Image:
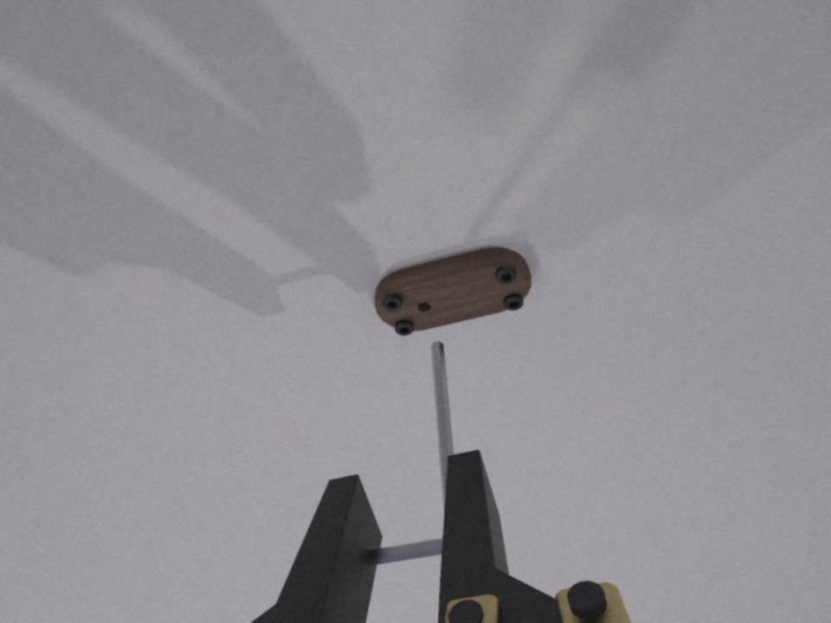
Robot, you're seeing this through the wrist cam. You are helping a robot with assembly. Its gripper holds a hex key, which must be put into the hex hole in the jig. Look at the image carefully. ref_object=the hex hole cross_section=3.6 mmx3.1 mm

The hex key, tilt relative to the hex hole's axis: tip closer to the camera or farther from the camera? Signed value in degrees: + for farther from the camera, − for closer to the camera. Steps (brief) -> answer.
If it were straight, the hex key would be seen about 50° from end-on
It's seen about 51° from end-on
Its back end leans 51 - 50 = 1° farther from the camera, so its tip points closer to the camera
=> -1

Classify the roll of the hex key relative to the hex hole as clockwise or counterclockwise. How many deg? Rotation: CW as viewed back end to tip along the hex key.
Hard to tell from this view: somewhere between 24 deg clockwise and 4 deg counterclockwise. I'd look again from closer, or from another side.

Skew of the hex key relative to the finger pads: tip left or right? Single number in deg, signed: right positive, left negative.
1
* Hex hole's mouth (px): [424, 307]
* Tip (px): [437, 344]
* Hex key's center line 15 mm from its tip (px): [441, 399]
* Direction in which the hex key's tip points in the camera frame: [-0.04, -0.74, 0.67]
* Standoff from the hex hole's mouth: 11.9 mm
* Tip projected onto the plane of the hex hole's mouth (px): [433, 306]
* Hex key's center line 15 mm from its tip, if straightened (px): [442, 398]
